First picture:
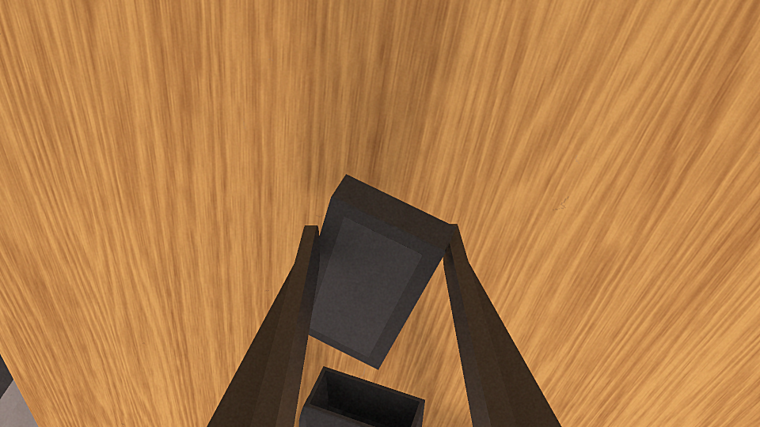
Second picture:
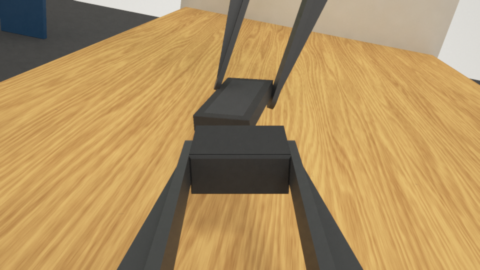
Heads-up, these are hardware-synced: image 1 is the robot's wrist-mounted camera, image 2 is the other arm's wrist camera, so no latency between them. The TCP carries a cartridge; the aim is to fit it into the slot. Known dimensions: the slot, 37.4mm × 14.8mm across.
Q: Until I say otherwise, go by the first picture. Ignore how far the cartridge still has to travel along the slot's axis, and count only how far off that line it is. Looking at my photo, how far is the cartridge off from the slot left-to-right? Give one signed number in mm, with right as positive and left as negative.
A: -7.7 mm

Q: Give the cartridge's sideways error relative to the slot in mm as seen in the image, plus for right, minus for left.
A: -7.7 mm

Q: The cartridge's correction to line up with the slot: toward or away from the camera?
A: Toward

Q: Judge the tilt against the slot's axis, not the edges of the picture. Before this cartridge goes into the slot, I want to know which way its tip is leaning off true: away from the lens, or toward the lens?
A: Away from the lens

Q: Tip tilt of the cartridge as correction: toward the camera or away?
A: As correction, the tip should be tilted 7° toward the camera.

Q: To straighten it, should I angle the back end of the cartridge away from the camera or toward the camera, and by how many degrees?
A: Away from the camera, 7 degrees

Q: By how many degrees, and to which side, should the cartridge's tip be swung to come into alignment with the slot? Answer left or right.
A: 13 degrees, right

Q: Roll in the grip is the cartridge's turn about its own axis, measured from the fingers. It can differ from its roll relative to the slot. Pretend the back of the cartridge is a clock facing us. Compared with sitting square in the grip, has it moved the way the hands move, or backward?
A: It has moved the way the hands move, 23°.
